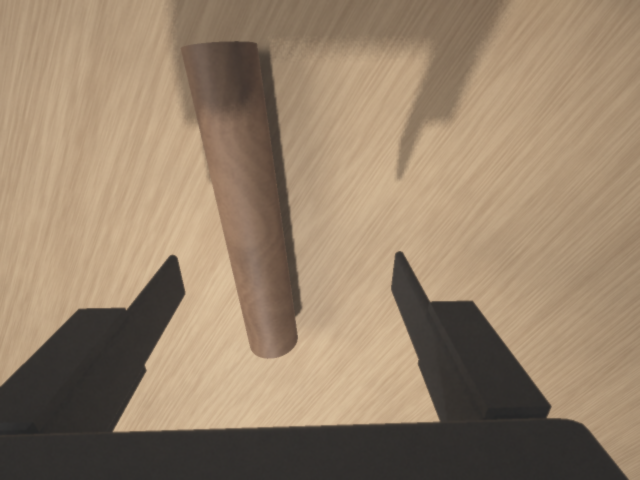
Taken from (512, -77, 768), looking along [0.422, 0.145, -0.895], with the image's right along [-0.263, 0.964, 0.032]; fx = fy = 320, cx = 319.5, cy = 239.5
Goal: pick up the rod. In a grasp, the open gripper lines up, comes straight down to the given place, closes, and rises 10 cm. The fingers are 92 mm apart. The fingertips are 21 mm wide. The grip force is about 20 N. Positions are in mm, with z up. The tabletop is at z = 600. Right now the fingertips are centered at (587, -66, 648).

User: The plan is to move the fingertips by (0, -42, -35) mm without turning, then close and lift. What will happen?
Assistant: It's held firmly, and lifts cleanly.

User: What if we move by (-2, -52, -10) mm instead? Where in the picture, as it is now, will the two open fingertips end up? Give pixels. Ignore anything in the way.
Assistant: (69, 234) and (279, 231)

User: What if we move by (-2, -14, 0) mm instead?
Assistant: (150, 265) and (364, 261)

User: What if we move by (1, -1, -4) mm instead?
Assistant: (183, 271) and (387, 267)

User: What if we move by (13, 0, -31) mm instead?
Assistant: (201, 263) and (370, 260)

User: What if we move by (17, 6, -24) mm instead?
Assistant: (208, 279) and (380, 276)
